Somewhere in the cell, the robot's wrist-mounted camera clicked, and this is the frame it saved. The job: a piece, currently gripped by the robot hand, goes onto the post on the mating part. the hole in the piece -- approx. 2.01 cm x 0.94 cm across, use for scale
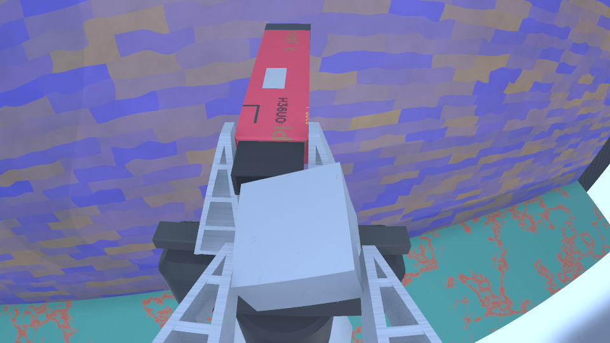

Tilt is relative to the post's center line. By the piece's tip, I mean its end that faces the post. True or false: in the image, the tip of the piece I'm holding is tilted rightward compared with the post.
False

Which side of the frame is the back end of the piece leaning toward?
Right

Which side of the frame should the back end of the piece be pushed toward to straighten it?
Left

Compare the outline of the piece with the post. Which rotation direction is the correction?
Clockwise

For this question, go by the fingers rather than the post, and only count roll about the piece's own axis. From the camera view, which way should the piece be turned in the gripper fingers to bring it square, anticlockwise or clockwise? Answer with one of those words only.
clockwise

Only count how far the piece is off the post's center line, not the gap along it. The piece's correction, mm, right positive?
-7.7 mm

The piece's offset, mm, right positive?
7.7 mm

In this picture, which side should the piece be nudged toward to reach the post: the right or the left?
It should be nudged toward the left.

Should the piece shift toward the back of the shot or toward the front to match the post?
Toward the back

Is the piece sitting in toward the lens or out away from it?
in

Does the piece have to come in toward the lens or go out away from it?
out
